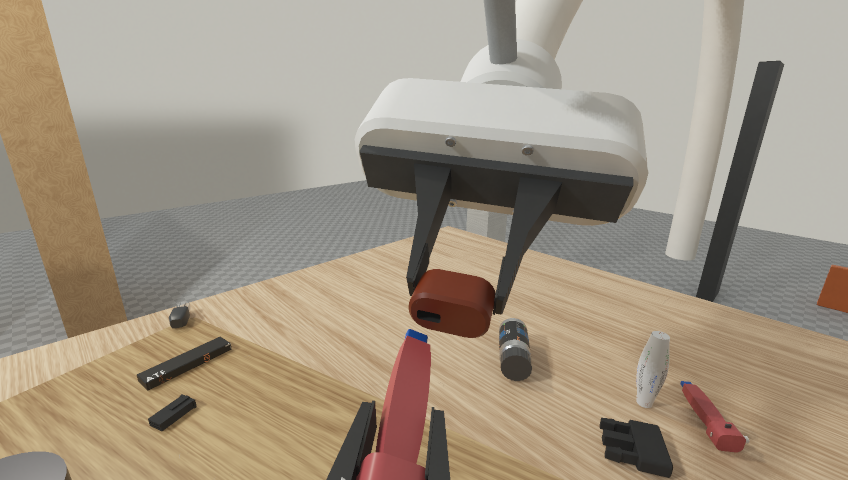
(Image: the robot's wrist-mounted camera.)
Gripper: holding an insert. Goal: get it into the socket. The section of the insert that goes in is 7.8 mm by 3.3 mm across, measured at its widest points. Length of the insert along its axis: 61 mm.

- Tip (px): (416, 334)
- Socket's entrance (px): (428, 316)
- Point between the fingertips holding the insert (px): (403, 417)
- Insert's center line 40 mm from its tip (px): (399, 439)
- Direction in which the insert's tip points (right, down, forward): [0.11, -0.51, 0.85]
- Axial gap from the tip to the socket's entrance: 3.7 mm
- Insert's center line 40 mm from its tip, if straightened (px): (374, 435)
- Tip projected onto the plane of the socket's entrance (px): (419, 327)
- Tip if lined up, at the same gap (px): (425, 323)
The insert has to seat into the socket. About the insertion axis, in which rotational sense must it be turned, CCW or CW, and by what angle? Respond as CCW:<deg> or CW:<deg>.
CCW:22
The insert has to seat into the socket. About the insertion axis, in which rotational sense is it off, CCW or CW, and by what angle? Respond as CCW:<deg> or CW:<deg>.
CW:22
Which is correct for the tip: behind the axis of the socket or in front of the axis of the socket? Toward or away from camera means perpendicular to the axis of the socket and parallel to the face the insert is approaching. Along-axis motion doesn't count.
Behind
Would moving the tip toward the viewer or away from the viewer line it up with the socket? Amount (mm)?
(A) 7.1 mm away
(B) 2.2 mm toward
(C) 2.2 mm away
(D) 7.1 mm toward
D
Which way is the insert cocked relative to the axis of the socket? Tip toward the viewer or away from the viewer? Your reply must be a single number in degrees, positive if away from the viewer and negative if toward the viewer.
4
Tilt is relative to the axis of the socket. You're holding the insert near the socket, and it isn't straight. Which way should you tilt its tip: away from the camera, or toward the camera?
toward
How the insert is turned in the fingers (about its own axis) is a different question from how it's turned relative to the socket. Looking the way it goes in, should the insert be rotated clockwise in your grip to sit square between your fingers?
No
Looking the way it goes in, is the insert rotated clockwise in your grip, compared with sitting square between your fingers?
Yes
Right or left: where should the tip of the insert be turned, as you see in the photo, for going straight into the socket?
right
